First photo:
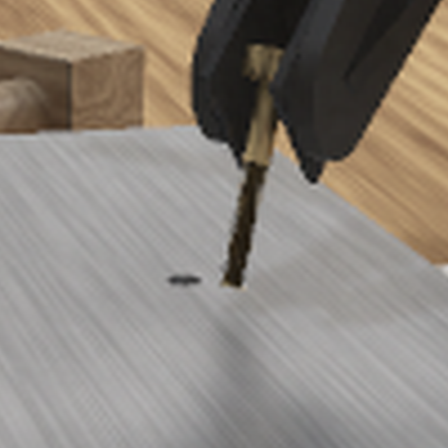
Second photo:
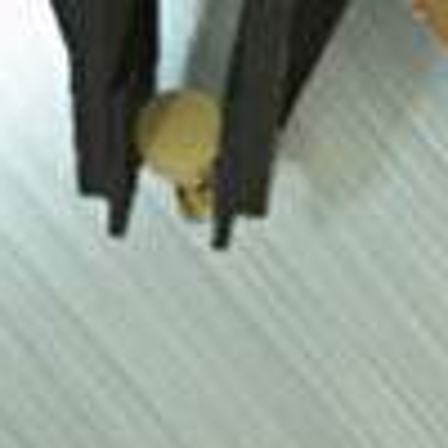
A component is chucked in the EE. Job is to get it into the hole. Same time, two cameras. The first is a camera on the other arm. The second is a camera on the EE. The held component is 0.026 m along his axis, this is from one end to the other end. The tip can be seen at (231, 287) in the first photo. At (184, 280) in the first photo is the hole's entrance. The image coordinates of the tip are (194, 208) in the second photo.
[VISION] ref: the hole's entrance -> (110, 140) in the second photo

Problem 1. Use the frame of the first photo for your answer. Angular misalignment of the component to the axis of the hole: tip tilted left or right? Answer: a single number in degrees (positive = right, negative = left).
-10.5

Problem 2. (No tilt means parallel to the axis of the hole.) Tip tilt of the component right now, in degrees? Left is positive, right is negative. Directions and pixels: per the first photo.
+10.5°

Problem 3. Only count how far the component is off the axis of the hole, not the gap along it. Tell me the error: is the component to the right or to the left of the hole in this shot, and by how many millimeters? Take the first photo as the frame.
To the right, 5 millimeters

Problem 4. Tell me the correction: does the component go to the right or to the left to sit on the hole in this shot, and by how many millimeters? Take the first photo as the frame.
To the left, 5 millimeters

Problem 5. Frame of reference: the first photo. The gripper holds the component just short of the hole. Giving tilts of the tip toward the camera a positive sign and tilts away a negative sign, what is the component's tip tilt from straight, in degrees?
+19.0°

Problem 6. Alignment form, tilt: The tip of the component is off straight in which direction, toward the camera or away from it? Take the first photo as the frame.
The tip is off straight by 19.0° toward the camera.

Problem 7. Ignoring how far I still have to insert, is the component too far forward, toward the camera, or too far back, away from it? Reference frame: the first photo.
It's too far forward.

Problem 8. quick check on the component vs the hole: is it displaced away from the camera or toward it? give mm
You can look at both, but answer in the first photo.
toward the camera, 9 mm
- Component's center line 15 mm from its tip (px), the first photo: (259, 150)
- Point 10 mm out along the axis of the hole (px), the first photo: (185, 193)
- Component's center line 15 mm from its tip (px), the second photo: (187, 166)
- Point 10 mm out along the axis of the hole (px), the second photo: (93, 151)
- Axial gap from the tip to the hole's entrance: 0.002 m
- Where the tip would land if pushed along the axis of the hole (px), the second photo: (197, 205)
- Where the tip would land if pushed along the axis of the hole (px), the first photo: (231, 305)

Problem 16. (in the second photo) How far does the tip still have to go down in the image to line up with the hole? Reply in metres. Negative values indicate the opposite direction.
-0.006
